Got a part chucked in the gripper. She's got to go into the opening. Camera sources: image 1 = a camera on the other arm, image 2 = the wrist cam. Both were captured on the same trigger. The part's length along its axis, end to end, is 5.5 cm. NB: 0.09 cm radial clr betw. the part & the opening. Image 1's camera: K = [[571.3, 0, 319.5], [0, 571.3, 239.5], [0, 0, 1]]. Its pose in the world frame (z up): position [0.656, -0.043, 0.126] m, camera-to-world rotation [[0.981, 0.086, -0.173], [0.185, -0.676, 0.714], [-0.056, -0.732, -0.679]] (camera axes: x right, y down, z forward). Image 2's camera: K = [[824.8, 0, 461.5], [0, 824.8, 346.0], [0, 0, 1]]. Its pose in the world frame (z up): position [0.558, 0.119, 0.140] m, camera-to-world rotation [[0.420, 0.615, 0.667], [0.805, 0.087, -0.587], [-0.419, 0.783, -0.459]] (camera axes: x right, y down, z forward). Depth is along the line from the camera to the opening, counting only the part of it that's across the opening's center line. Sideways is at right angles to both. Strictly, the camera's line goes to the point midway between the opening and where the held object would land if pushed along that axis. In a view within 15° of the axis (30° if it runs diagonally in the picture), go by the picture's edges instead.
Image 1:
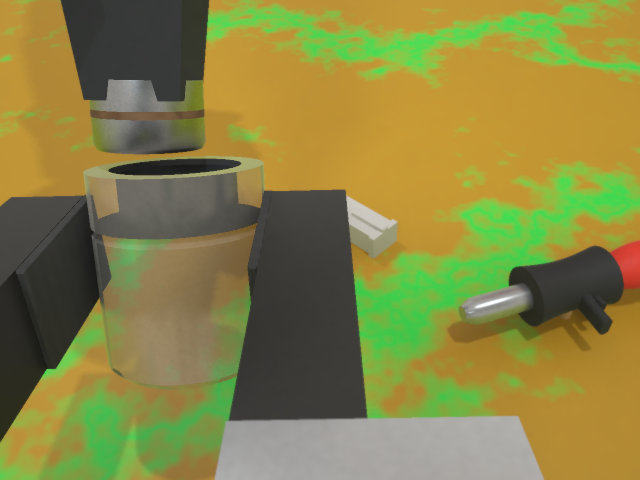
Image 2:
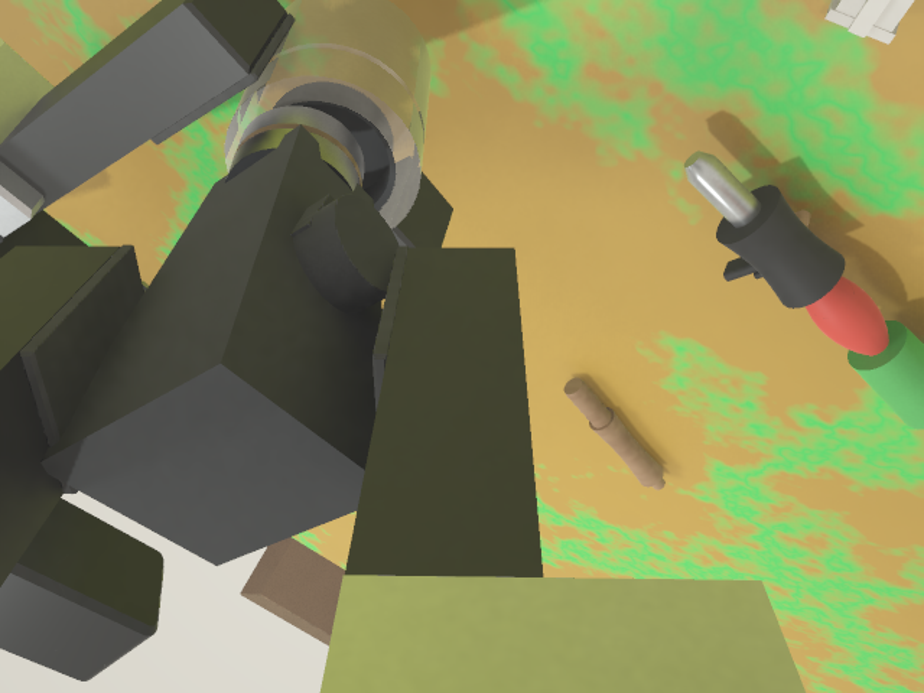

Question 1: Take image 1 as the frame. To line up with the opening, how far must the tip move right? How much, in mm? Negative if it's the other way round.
4
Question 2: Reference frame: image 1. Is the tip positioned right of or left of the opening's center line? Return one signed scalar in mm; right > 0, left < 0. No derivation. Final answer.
-4
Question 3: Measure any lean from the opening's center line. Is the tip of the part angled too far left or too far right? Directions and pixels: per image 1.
Too far left
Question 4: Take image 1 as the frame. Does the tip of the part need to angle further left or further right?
Further right
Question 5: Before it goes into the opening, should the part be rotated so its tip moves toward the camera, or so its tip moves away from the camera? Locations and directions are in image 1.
It should be rotated so its tip moves toward the camera.
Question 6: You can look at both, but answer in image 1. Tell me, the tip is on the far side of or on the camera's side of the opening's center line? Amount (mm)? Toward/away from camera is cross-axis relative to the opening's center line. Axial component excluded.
1 mm to the far side
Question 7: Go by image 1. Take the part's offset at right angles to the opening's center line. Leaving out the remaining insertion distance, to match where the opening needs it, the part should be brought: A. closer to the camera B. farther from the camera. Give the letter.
A
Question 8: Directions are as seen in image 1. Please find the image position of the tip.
(151, 147)
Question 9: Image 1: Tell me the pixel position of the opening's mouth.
(176, 166)
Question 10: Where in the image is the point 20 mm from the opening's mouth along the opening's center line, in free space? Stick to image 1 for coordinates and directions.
(165, 39)
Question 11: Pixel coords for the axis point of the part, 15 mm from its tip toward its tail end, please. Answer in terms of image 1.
(144, 52)
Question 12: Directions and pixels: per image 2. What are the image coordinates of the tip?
(303, 158)
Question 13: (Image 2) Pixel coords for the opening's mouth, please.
(323, 168)
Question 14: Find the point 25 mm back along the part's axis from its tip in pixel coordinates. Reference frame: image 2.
(272, 275)
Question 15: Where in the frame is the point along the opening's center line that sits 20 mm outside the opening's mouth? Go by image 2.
(302, 250)
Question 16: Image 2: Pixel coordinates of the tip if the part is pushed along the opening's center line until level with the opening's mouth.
(306, 147)
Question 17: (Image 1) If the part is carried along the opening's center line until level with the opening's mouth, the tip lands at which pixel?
(153, 166)
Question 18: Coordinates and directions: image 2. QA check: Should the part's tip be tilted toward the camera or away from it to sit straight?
The tip should be tilted 3° away from the camera.
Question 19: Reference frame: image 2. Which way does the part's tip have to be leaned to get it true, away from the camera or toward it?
Away
